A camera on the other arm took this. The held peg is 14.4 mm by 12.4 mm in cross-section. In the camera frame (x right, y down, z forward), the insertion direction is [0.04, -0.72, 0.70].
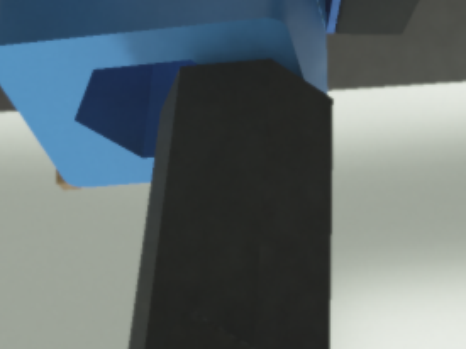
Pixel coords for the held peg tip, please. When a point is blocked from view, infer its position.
[245, 105]

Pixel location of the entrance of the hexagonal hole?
[165, 112]

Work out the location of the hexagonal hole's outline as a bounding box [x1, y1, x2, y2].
[76, 60, 255, 157]

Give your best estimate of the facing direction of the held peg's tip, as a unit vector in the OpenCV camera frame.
[0.07, -0.74, 0.67]

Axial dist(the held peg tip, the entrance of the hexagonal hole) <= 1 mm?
yes

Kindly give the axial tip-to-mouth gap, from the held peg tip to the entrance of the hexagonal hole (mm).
0.4 mm

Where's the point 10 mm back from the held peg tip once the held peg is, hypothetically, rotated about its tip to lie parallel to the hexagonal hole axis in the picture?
[240, 221]

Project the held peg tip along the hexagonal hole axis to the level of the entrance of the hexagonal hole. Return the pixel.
[245, 100]

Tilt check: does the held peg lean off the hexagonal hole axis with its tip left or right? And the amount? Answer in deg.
right, 2°

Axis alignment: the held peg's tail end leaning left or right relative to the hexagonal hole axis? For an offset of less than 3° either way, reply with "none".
none

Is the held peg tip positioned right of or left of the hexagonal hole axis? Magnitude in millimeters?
right, 6.5 mm

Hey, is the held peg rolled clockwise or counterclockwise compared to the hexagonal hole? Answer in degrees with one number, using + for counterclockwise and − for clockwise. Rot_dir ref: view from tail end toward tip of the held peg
+2

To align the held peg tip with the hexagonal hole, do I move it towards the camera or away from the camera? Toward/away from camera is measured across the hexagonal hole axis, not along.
away

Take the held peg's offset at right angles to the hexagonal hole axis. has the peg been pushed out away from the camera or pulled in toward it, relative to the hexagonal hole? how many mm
pulled in toward the camera, 2.5 mm

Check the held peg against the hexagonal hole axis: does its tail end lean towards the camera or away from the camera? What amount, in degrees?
away, 2°

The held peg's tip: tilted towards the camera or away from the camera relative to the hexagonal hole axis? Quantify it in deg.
towards, 2°

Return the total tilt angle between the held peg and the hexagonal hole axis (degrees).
3°
